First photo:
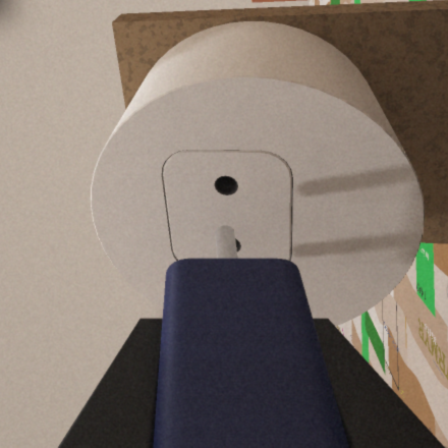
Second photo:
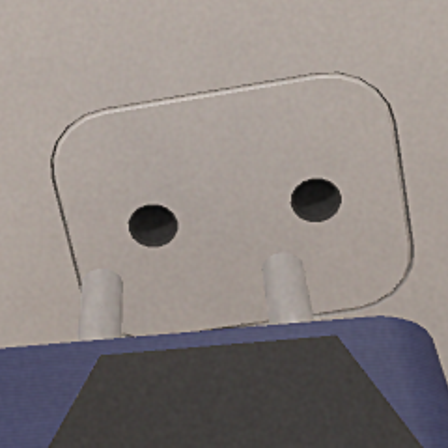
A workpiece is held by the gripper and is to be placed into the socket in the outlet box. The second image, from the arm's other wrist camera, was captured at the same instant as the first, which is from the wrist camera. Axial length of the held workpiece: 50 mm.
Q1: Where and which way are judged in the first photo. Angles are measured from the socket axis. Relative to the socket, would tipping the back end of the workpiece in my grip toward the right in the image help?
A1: No
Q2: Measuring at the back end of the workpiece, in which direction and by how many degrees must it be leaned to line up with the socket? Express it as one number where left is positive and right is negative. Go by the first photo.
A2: +8°
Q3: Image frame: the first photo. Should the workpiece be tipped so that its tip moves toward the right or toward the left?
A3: Its tip should move toward the right.
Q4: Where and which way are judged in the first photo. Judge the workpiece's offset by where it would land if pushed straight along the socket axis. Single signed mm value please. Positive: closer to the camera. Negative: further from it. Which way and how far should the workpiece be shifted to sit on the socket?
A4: 5.0
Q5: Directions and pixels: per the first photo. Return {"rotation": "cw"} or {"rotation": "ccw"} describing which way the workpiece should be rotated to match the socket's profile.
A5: {"rotation": "ccw"}
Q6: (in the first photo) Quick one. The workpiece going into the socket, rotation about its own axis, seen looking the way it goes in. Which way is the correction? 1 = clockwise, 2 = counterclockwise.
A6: 2
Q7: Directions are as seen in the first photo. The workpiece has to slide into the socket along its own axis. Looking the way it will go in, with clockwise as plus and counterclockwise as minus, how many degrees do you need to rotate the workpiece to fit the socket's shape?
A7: -5°
